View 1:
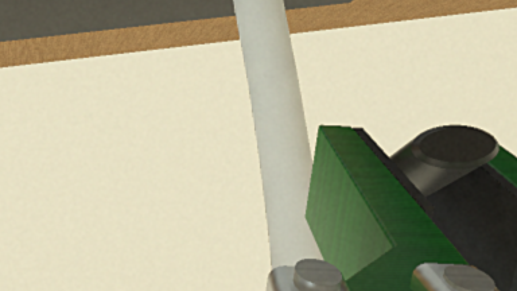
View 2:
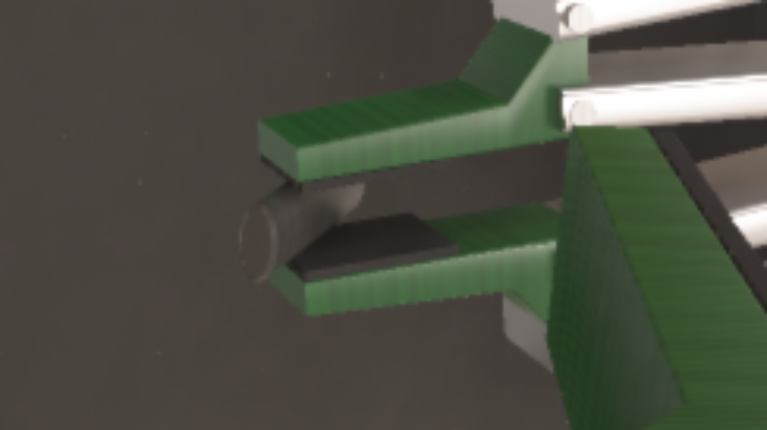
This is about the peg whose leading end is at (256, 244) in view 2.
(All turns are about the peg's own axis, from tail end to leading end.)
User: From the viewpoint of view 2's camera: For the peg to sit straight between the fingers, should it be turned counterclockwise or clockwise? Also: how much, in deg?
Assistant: Counterclockwise, 8°
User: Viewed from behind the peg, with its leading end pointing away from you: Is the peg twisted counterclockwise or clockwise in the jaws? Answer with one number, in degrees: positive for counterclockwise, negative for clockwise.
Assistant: 8
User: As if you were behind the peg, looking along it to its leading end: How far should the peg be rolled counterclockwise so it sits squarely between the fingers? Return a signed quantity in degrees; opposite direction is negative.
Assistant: -8
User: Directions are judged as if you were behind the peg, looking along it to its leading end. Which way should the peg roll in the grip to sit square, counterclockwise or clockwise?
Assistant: Clockwise
